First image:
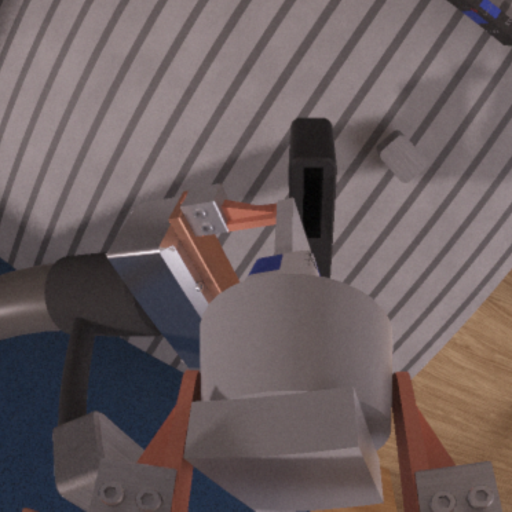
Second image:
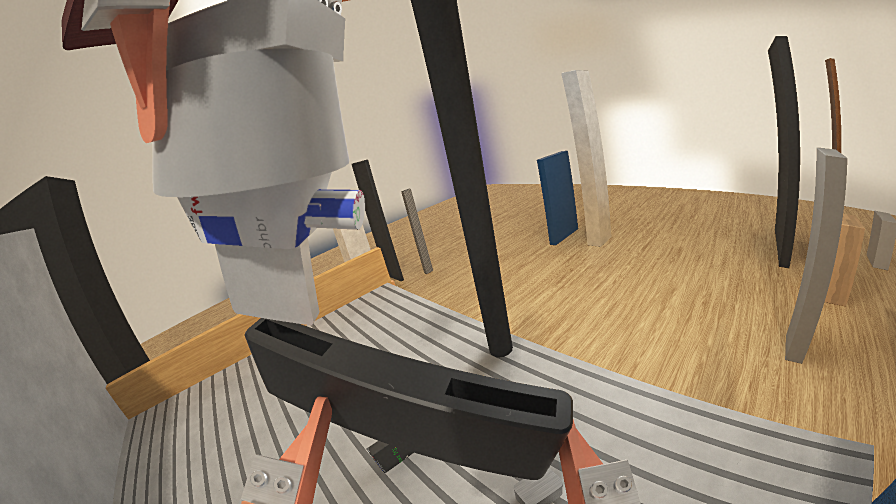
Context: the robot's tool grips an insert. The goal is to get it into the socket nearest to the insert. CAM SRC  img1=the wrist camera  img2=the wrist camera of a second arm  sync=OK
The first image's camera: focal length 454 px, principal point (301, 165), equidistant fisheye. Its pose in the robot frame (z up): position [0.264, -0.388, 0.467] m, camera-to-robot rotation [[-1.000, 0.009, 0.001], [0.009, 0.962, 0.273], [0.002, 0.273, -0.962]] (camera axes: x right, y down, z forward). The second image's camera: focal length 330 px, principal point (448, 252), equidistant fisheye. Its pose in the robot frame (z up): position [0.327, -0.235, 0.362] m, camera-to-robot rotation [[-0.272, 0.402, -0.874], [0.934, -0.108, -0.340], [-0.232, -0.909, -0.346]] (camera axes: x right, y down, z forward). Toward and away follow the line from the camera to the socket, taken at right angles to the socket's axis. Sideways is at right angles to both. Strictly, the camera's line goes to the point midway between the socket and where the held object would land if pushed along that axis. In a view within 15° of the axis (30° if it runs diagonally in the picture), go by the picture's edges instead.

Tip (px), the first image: (297, 232)
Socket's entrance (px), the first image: (312, 204)
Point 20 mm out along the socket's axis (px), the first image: (313, 241)
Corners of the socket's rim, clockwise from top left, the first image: (303, 167), (323, 167), (320, 238), (302, 238)
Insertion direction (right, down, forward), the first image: [0.00, -0.54, 0.84]
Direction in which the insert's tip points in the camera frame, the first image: [-0.01, -0.54, 0.84]
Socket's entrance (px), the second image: (291, 336)
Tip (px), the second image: (274, 314)
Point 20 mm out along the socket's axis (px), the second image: (278, 289)
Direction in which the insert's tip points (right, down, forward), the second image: [-0.05, 0.90, 0.43]
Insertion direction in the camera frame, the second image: [-0.05, 0.90, 0.44]
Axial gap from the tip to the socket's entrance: 13.8 mm
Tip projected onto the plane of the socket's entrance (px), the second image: (284, 346)
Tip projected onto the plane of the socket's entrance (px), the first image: (297, 207)
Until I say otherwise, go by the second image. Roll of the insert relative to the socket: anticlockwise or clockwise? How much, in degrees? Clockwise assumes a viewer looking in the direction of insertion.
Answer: Anticlockwise, 14.3 deg
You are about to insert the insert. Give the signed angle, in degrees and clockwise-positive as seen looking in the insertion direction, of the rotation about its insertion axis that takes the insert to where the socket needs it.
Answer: +14.3°
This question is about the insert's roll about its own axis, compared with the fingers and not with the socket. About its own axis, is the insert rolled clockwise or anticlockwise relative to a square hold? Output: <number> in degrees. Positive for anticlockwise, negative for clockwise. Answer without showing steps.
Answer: 14.3
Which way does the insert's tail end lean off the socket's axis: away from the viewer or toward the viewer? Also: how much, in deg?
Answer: Away, 0.4 deg
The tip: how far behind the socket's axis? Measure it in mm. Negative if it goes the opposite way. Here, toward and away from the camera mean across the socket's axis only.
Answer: -4.6
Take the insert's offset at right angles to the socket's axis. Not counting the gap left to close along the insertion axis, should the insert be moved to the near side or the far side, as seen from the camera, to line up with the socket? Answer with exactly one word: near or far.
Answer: far
